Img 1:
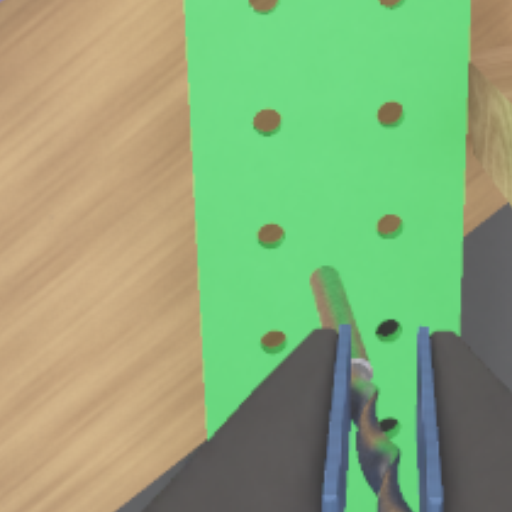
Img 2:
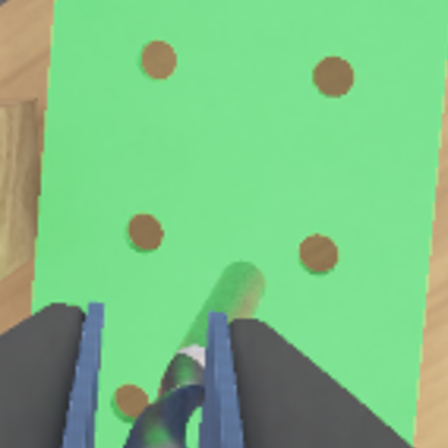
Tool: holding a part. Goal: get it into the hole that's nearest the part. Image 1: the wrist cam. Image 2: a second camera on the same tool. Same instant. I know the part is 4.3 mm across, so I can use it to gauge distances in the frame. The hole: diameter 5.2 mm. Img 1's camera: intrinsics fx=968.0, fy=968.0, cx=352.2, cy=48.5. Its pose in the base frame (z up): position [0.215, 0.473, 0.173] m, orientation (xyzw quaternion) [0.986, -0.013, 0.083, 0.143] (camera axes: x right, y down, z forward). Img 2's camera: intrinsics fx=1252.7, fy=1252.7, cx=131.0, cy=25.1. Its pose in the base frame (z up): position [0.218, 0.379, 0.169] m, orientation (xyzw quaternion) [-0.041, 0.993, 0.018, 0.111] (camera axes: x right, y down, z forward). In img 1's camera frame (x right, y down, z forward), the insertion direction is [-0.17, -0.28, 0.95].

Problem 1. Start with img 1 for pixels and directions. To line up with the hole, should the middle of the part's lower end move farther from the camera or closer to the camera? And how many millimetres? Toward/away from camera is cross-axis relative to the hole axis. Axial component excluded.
6.9 mm closer

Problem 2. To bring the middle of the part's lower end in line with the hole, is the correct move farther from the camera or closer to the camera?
Closer

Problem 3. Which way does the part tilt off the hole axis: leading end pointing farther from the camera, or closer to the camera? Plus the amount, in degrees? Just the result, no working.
3° farther

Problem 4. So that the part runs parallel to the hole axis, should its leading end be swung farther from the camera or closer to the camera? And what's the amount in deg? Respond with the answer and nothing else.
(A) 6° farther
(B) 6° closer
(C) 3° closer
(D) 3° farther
C

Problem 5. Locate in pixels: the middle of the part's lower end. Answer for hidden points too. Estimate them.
[324, 278]

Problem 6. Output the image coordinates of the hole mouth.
[267, 122]

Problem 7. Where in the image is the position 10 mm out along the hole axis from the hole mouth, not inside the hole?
[272, 143]

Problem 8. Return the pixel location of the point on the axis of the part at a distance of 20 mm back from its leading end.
[349, 357]

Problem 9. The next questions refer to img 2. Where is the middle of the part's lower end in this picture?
[243, 282]

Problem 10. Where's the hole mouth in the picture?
[318, 254]

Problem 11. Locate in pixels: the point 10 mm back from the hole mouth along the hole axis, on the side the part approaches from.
[311, 272]

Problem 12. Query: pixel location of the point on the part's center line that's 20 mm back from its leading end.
[205, 358]

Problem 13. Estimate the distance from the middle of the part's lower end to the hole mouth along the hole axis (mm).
44.3

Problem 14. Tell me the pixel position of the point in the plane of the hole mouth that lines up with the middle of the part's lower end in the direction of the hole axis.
[291, 201]

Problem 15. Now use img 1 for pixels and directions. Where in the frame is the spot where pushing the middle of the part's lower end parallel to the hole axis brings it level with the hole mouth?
[290, 153]

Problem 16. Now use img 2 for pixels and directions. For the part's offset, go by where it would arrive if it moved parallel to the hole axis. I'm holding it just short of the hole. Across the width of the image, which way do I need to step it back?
To the right.

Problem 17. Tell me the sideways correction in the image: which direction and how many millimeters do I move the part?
Right, 3.3 mm
